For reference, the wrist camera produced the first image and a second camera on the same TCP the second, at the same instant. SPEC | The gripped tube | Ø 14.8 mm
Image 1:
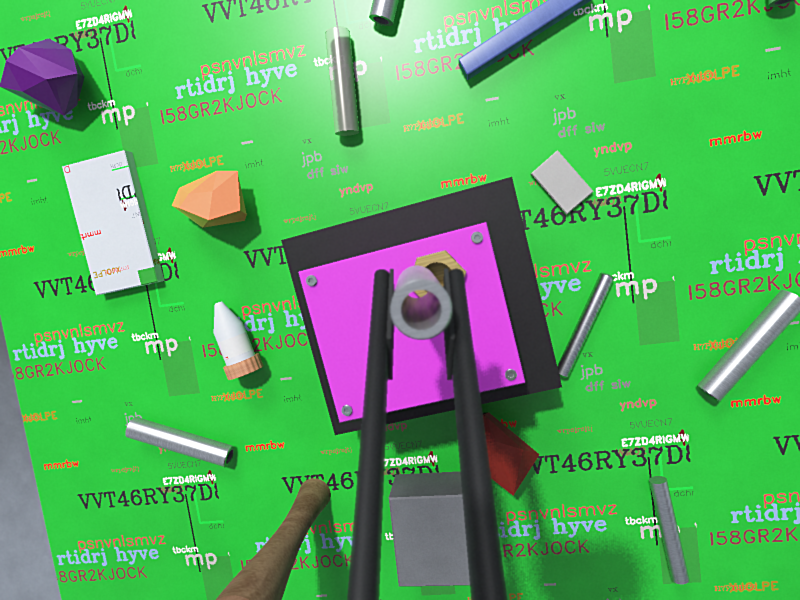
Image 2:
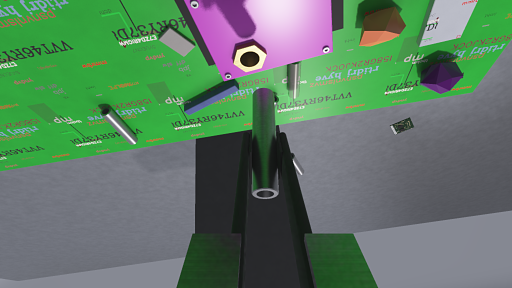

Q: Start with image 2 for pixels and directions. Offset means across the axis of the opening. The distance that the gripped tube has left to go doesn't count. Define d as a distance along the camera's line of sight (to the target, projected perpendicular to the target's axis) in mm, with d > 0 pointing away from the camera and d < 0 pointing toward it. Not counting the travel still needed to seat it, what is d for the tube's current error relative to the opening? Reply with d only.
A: 0.9

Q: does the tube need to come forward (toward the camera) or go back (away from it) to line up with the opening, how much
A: forward, 0.9 mm

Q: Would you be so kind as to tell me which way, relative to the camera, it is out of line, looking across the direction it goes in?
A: Away from the camera

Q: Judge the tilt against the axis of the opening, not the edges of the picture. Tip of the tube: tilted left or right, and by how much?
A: Right by 6°

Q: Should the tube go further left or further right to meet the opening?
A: left

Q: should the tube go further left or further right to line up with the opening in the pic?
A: further left

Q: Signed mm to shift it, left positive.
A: 5.7 mm
